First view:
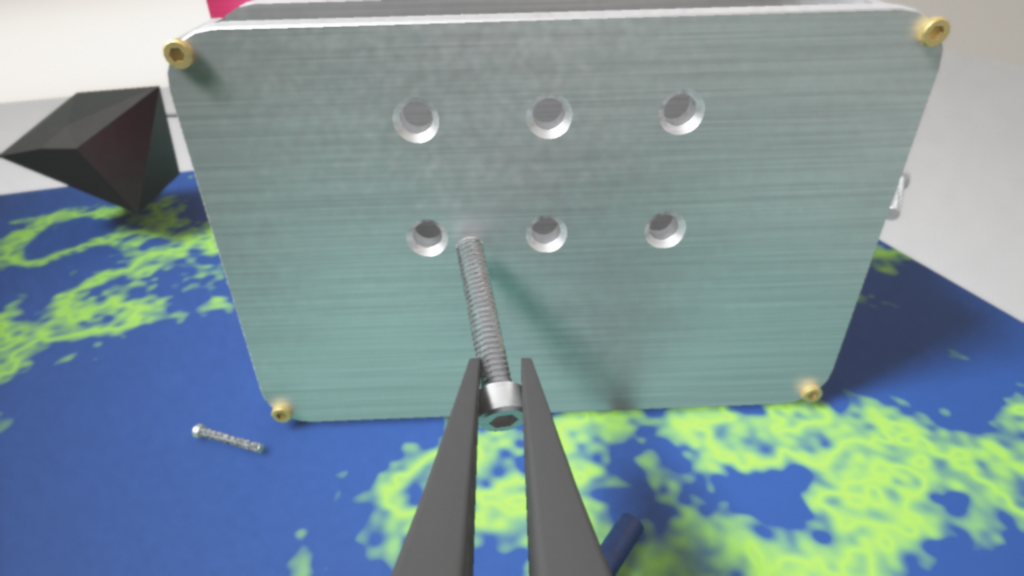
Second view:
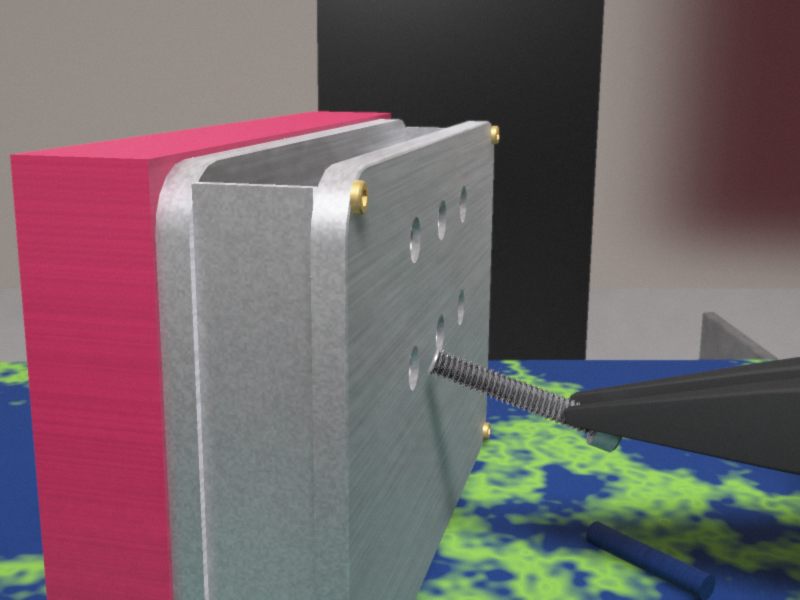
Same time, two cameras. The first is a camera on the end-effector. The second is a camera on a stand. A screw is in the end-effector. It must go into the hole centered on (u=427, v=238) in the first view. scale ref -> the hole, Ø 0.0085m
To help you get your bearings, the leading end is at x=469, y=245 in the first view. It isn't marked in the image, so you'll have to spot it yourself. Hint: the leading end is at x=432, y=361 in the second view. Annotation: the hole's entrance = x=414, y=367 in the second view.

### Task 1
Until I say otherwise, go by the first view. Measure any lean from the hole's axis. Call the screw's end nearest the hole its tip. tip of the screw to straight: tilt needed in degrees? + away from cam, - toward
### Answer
+19°
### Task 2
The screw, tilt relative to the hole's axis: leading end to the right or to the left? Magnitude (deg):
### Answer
10° left
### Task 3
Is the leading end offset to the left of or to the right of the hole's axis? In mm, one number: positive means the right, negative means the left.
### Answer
12.2
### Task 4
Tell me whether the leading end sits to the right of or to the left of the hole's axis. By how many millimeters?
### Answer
12.2 mm right
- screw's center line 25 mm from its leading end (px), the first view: x=483, y=316
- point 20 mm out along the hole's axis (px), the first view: x=422, y=274
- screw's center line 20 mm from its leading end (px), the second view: x=500, y=386
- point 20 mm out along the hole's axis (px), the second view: x=488, y=373
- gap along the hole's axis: 2.4 mm
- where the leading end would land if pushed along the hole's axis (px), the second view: x=423, y=360
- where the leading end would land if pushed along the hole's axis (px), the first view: x=469, y=241
